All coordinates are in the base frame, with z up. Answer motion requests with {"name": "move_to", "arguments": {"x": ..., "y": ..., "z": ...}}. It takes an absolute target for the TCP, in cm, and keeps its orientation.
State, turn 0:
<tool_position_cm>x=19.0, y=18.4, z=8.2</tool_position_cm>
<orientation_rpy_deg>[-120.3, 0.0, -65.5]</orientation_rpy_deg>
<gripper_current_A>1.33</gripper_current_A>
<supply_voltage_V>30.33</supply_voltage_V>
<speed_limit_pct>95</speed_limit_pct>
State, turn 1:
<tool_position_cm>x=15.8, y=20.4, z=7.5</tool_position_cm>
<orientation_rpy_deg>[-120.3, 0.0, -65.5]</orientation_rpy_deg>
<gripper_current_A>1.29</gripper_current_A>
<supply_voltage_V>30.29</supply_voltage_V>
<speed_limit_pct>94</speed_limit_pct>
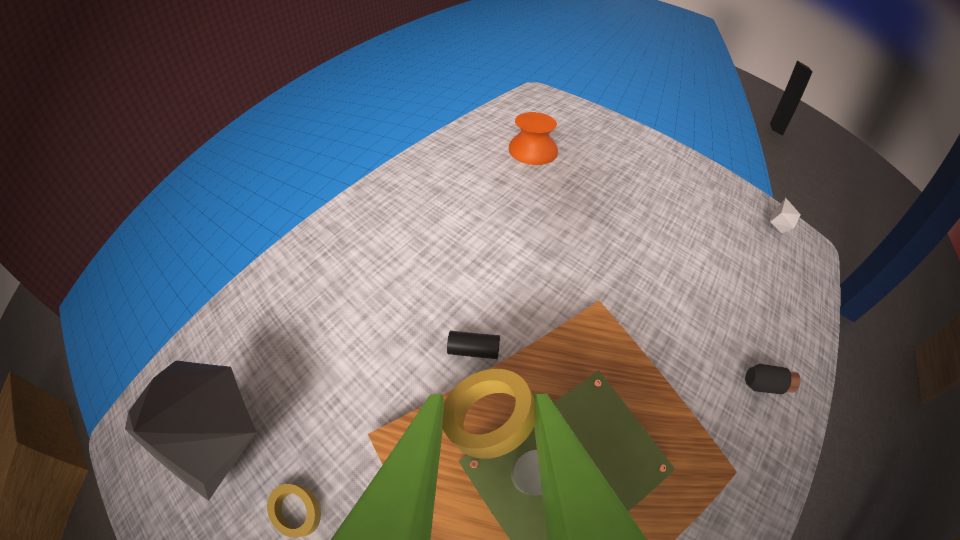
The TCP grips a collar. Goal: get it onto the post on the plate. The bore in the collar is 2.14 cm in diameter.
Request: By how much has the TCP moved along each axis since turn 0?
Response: x=-3.2, y=2.0, z=-0.7
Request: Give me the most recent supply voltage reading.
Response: 30.29 V
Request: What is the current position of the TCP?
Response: x=15.8, y=20.4, z=7.5
